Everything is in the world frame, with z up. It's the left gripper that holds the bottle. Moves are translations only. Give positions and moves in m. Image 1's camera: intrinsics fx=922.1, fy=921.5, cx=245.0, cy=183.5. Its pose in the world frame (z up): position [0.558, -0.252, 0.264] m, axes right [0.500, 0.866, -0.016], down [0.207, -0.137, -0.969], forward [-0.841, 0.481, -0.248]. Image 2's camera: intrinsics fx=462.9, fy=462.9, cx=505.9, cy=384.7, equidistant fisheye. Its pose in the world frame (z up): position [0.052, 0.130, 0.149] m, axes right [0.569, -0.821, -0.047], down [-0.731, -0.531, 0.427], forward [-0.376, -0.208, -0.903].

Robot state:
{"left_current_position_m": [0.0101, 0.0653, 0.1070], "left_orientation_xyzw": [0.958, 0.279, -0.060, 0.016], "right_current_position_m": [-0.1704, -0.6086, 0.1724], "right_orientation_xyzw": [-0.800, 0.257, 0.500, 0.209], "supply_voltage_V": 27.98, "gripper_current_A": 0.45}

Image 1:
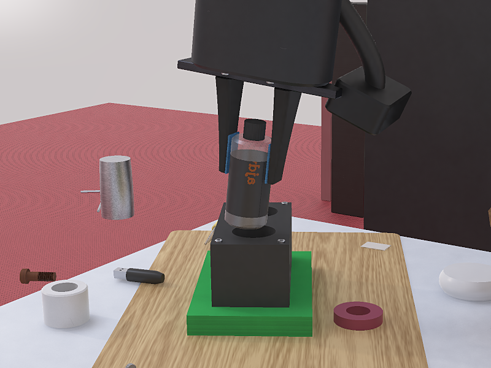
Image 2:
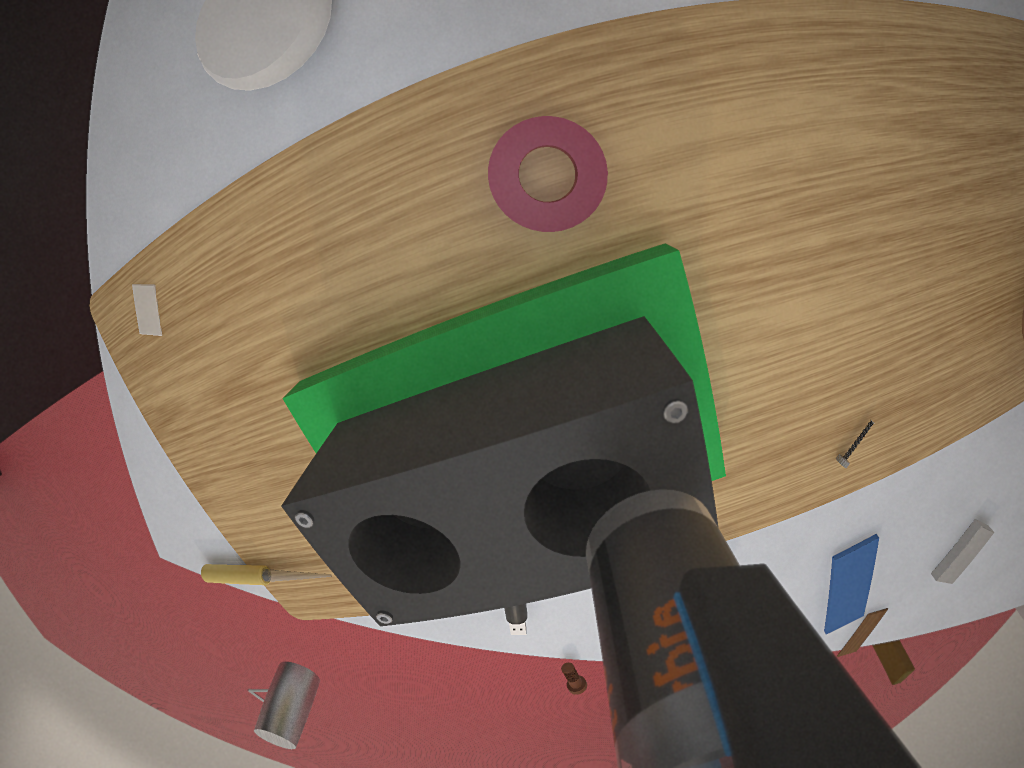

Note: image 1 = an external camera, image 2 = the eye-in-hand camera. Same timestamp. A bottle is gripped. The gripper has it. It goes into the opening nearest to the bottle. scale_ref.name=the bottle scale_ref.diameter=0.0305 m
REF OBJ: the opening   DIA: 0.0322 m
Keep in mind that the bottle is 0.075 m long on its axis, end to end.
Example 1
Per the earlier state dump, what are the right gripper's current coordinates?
[-0.1704, -0.6086, 0.1724]
